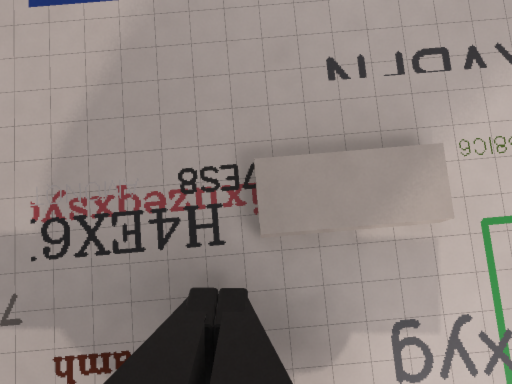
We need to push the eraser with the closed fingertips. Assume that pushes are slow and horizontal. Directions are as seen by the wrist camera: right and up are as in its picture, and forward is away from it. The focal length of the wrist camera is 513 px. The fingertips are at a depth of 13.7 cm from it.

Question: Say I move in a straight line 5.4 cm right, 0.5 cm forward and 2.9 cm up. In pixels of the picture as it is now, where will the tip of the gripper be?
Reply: [417, 210]

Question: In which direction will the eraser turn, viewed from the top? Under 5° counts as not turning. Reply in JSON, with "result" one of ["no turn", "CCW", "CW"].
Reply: {"result": "CCW"}
